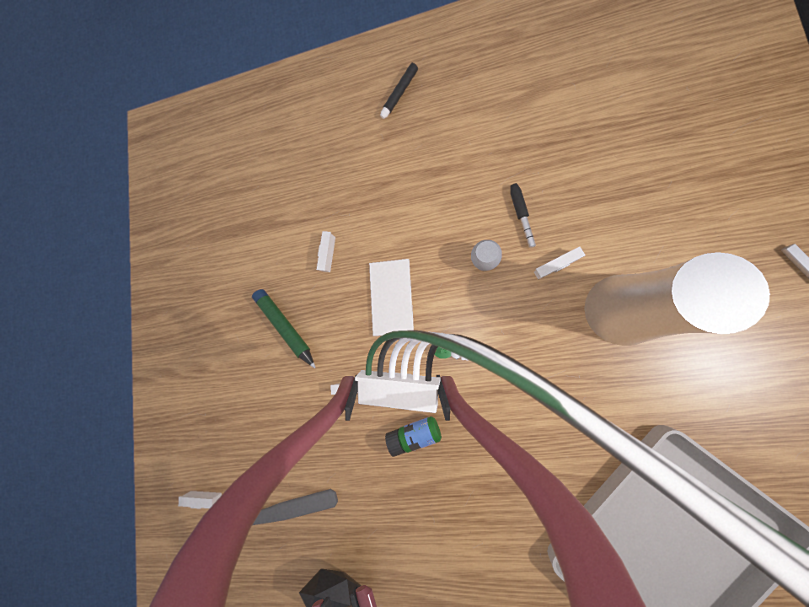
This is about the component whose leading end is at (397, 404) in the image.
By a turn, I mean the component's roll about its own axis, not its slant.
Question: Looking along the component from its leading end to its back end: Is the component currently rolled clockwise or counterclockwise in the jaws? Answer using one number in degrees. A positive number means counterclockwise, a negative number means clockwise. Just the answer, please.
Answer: +13
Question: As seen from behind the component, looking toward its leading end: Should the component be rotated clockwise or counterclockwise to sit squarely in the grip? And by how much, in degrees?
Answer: 13° counterclockwise
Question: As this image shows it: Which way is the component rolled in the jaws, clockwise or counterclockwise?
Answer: clockwise
